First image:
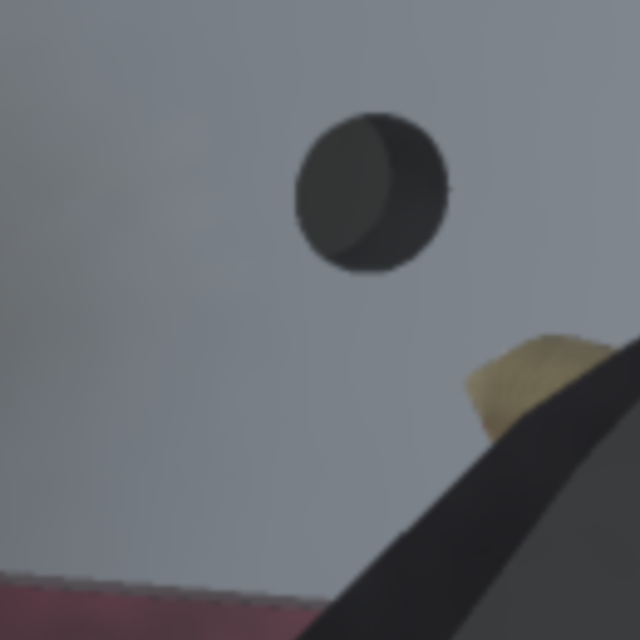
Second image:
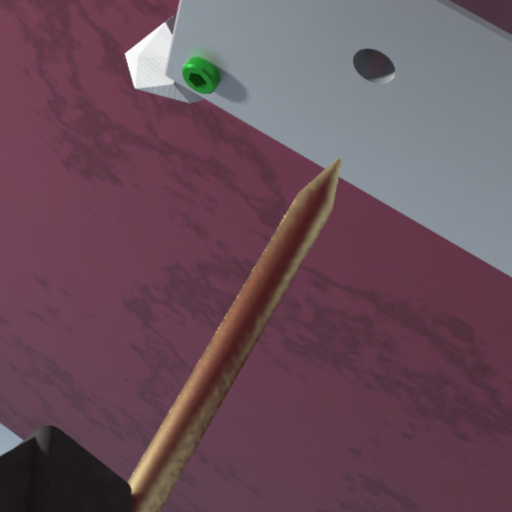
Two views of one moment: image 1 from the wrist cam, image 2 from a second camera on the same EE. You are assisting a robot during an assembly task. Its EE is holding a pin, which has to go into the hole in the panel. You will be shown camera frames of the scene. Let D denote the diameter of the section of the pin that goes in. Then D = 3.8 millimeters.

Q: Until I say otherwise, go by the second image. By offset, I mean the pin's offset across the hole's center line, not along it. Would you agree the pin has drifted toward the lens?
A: Yes
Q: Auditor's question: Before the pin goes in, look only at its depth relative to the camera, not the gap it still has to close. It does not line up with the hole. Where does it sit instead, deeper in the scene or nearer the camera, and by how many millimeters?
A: Nearer the camera, 4.3 mm
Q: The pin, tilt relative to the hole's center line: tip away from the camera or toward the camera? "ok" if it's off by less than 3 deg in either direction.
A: ok
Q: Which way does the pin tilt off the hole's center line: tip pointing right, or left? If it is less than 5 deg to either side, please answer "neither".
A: neither
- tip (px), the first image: (473, 382)
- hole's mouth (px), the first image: (372, 193)
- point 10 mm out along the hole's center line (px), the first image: (496, 223)
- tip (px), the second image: (339, 160)
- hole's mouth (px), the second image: (373, 66)
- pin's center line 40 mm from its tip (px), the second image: (144, 495)
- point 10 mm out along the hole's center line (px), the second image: (333, 130)
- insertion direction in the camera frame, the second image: [0.52, -0.80, 0.30]
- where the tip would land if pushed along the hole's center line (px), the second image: (405, 53)
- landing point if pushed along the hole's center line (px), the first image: (279, 319)
